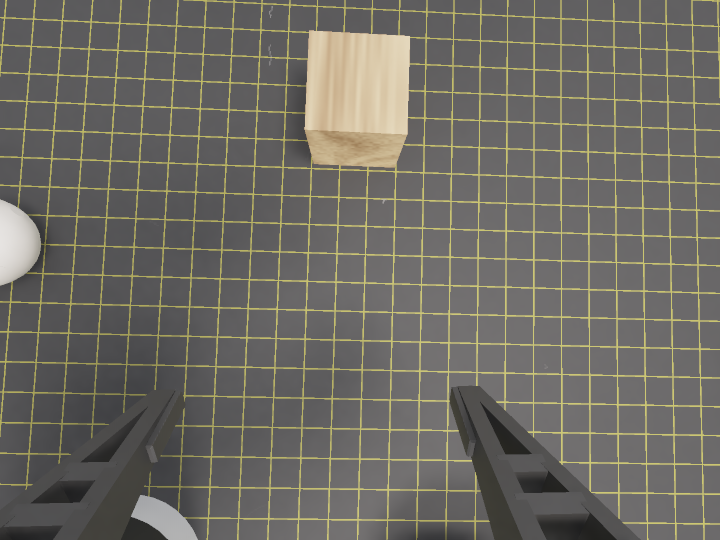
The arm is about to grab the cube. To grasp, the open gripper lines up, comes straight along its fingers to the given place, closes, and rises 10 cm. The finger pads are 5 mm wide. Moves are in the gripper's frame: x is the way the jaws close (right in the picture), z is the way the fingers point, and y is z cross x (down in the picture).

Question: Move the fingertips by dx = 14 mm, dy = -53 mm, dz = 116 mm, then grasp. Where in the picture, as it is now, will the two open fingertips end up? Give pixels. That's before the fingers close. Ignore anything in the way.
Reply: (295, 103) and (432, 105)

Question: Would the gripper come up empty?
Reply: No.
